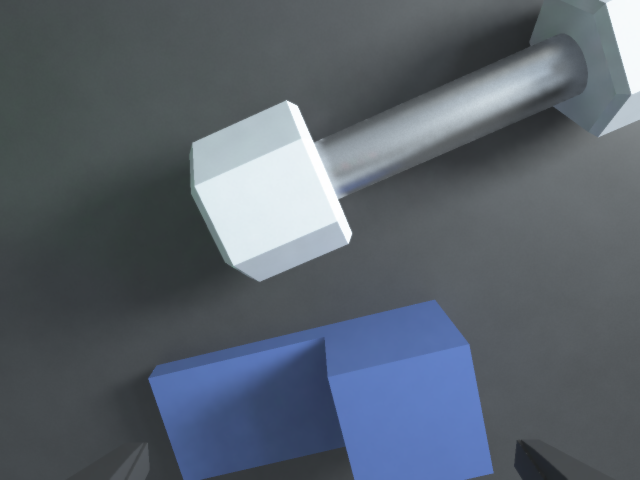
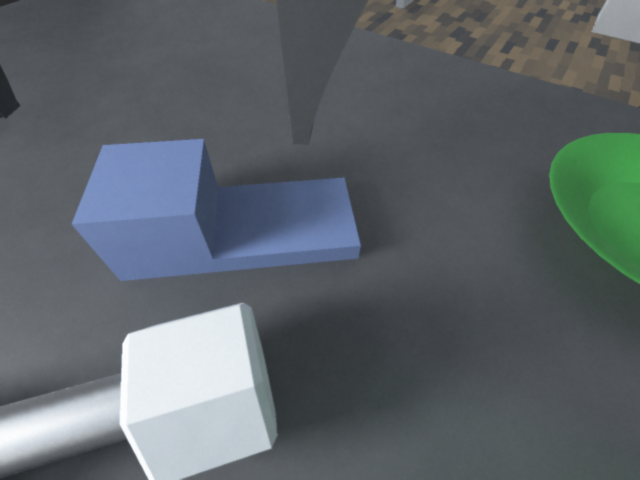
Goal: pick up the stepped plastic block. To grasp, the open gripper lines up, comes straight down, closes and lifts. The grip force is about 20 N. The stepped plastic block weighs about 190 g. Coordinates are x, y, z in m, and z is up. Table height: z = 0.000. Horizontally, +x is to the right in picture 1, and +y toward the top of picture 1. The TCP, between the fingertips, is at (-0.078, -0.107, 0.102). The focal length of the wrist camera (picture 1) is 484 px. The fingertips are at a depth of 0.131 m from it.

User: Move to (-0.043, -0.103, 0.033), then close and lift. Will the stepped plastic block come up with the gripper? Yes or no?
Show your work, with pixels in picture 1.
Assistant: Open fingertips: (289, 335) and (530, 334)
Their height above the table: 0.033 m
Way in: clear.
The fingers overlap it by 0.017 m from their tips.
They meet a corner or a slope.
That's too steep for friction to hold.
Answer: No

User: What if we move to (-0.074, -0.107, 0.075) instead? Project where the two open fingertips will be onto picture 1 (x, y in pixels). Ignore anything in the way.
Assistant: (190, 399) and (495, 397)
